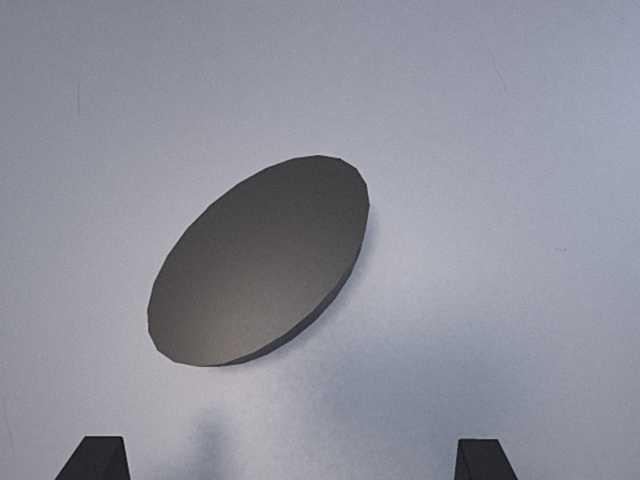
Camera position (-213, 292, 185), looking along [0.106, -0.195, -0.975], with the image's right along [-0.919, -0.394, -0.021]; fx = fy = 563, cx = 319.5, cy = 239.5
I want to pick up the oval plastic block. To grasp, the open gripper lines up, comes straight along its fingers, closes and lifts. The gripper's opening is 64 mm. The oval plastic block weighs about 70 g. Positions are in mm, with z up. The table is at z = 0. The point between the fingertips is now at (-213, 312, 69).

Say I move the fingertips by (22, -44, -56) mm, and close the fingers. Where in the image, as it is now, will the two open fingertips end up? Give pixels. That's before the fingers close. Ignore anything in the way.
(194, 264) and (399, 264)

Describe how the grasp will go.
A finger hits the oval plastic block on the way in.

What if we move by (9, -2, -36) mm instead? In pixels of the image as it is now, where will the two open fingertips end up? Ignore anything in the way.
(150, 416) and (395, 418)

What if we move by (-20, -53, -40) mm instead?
(329, 283) and (560, 283)

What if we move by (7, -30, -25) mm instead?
(192, 316) and (448, 316)

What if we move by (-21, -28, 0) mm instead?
(281, 368) and (601, 370)

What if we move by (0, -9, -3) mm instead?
(153, 414) and (468, 416)

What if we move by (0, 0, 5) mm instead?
(118, 465) and (461, 468)
